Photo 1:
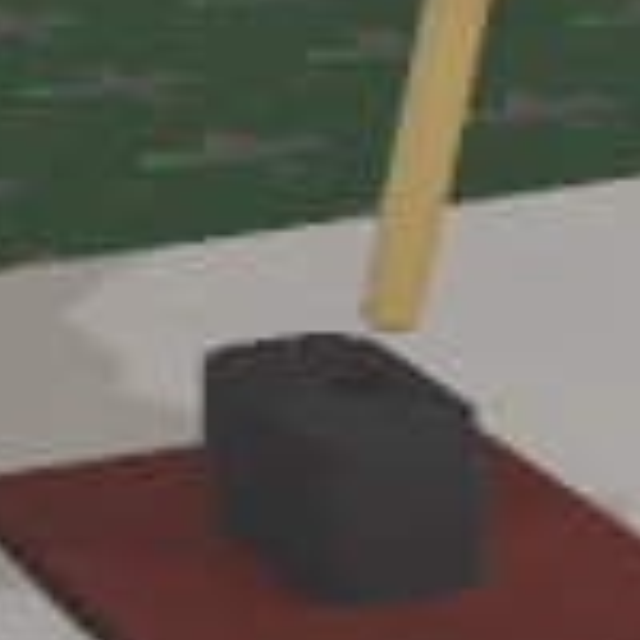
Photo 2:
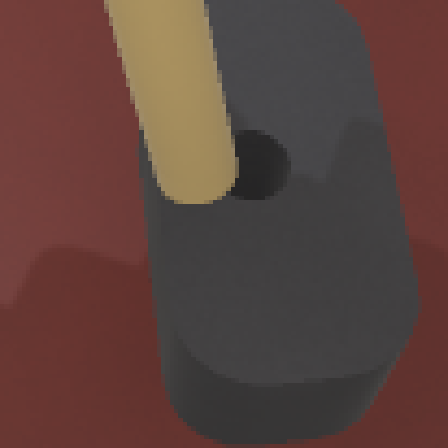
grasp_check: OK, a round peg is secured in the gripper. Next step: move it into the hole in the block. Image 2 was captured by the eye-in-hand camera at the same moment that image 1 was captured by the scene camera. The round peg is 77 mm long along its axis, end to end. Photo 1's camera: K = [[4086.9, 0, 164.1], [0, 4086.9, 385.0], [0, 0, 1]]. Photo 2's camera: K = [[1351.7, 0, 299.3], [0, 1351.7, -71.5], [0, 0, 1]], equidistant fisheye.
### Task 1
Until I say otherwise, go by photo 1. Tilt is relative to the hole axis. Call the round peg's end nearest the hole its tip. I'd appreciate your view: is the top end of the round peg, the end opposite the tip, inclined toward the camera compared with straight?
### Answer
Yes
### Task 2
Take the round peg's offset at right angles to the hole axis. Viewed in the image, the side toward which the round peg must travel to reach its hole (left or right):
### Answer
Left
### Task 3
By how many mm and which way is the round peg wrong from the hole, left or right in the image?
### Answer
4.0 mm right
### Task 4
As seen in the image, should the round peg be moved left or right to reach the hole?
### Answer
Left
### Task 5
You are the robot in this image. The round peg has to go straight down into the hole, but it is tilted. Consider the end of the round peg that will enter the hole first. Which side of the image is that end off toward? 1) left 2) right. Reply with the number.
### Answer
1
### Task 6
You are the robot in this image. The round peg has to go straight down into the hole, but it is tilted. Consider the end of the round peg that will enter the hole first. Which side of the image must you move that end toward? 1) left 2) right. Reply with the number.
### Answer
2
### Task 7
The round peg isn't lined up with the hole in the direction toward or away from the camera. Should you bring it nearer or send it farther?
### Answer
Nearer
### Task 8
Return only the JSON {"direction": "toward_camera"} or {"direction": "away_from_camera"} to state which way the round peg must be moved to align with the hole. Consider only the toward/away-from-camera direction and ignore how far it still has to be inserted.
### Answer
{"direction": "toward_camera"}
